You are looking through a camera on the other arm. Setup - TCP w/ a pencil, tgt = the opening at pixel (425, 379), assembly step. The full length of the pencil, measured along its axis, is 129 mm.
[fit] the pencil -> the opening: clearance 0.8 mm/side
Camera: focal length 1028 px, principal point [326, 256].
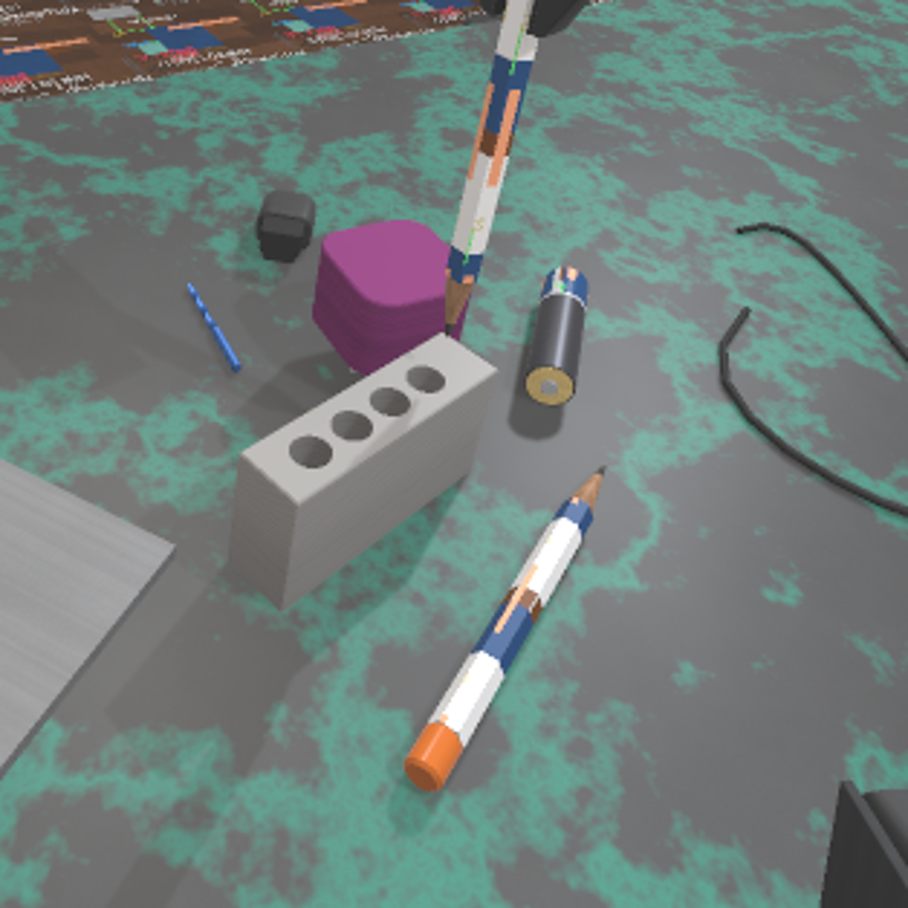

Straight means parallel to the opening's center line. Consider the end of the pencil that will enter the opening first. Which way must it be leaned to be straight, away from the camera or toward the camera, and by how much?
Toward the camera, 3°
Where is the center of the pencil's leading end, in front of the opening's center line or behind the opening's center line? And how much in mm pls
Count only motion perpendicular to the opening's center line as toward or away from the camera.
behind, 5.6 mm
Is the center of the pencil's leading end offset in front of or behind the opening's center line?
behind
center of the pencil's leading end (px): [446, 336]
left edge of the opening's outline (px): [406, 374]
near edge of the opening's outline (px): [422, 392]
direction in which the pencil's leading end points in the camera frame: [-0.11, 0.79, 0.61]
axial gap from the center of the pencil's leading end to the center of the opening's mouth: 13.2 mm
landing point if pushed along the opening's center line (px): [438, 370]
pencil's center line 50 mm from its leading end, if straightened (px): [481, 191]
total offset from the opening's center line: 6.4 mm
